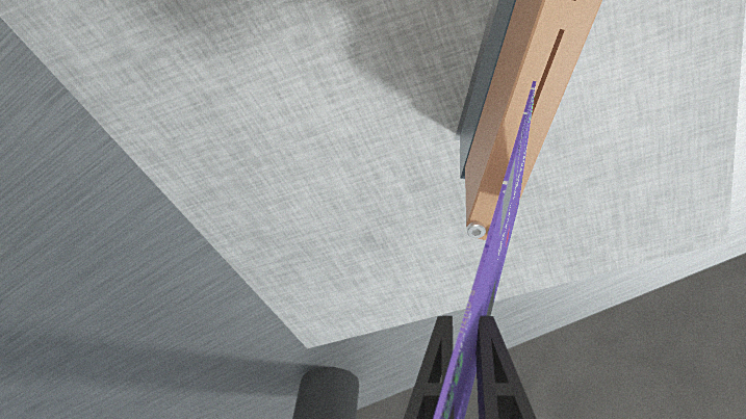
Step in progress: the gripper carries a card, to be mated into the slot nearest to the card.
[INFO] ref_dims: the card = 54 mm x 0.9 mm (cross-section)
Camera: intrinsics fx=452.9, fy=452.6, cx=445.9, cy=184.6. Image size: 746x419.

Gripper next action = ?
Tilt the card's back end 19.9° right and 9.2° to the near side, pivoting on its tip. Turn it 12.9° clockwise, as seen from its back end. Shift the card 4.2 mm right and 7.1 mm to the near side. Then guide it straight in.
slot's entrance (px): (529, 115)
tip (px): (524, 152)
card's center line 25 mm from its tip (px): (507, 216)
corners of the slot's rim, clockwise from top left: (558, 31), (563, 32), (506, 182), (502, 182)
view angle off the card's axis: 46.3°
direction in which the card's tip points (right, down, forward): [0.29, -0.75, 0.60]
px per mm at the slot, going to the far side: 2.8
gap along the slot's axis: 8.5 mm
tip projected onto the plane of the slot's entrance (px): (521, 137)
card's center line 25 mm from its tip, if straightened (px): (536, 202)
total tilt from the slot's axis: 21.9°
